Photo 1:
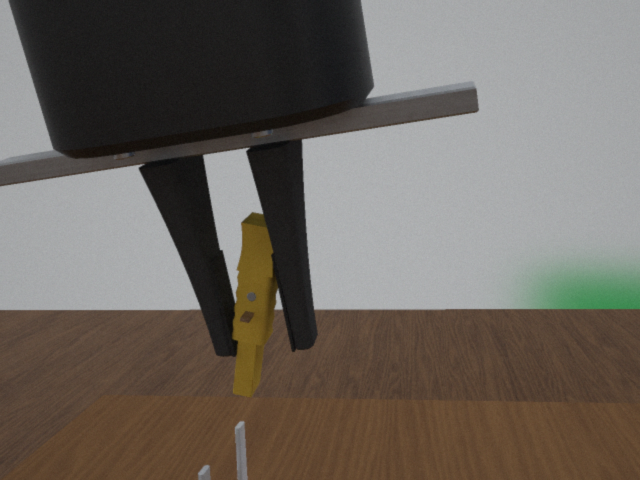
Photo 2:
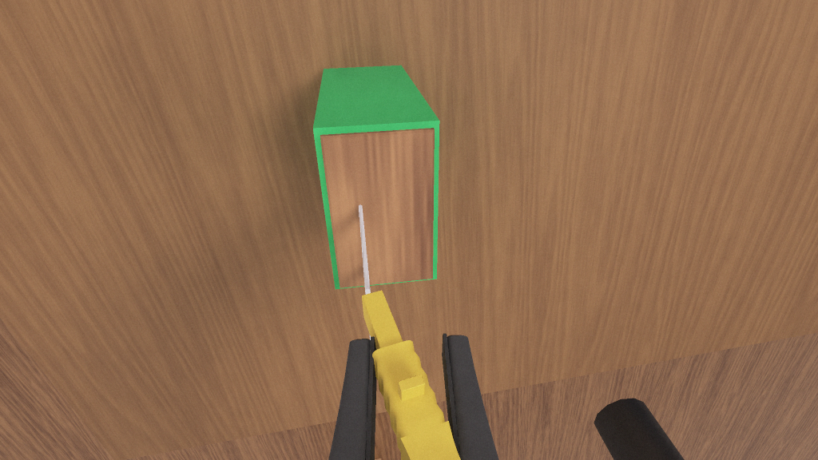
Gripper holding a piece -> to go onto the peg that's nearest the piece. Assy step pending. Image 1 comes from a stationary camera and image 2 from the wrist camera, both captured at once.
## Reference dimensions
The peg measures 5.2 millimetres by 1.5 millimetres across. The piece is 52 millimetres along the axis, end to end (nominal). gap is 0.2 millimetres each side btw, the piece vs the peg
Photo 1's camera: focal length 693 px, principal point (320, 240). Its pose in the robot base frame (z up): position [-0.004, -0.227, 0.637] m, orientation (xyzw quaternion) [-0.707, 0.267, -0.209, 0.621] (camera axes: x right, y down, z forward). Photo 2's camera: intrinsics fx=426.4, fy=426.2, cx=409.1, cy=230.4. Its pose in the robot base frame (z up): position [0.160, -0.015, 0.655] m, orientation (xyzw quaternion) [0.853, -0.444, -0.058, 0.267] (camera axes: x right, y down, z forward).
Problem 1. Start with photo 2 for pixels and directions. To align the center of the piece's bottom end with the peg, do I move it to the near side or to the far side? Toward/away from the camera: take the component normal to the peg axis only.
far side
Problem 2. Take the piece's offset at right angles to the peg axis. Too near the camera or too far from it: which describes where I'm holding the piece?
Too near the camera.
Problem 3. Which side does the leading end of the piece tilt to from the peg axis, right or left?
left
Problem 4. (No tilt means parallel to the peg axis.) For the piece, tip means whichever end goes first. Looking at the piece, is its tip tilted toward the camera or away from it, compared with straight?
toward
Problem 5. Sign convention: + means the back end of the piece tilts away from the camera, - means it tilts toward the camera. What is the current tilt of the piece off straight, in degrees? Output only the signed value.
+9
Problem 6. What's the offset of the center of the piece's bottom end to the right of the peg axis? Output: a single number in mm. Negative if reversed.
1.0
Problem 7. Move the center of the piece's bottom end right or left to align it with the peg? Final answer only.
left
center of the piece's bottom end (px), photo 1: (246, 388)
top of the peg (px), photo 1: (239, 424)
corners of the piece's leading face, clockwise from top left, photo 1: (242, 378), (260, 382), (251, 398), (232, 394)
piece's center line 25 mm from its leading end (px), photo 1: (255, 311)
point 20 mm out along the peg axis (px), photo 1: (235, 357)
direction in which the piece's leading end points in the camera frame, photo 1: [-0.13, 0.93, 0.33]
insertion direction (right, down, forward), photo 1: [0.04, 0.99, 0.14]
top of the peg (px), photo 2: (368, 295)
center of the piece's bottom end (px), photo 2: (372, 303)
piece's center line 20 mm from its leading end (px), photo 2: (396, 366)
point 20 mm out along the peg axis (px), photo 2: (372, 346)
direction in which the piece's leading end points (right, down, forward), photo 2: [-0.34, -0.61, 0.72]
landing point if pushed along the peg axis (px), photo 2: (370, 282)
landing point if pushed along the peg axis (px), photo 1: (248, 418)
